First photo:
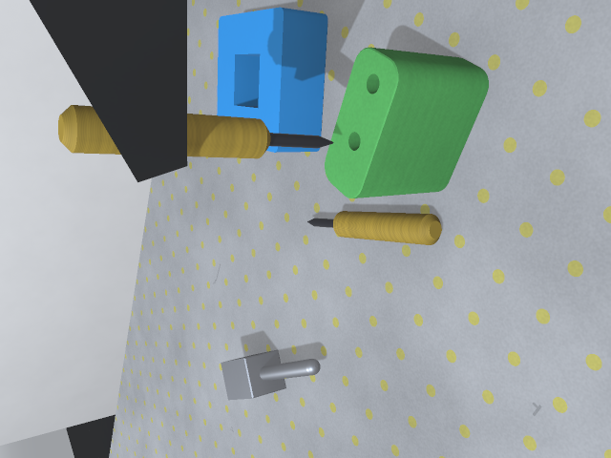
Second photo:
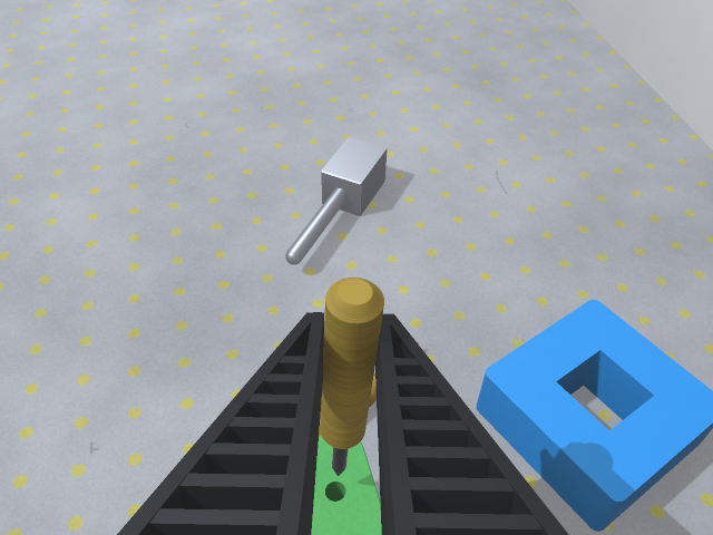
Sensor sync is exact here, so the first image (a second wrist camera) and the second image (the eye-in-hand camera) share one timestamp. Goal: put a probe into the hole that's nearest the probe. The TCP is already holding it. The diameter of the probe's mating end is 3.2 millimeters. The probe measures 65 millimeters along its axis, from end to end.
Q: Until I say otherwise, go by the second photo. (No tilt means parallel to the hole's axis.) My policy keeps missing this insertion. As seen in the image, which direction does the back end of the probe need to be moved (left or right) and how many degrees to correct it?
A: Left, 2 degrees

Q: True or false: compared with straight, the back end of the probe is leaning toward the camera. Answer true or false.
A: true

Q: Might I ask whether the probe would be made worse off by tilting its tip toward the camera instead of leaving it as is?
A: No

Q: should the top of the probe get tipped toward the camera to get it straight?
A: no

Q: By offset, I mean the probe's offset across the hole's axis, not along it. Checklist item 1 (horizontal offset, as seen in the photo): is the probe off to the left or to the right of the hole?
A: Right

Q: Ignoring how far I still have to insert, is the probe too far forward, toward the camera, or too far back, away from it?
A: It's too far back.

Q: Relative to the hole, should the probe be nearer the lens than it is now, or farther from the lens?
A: Nearer
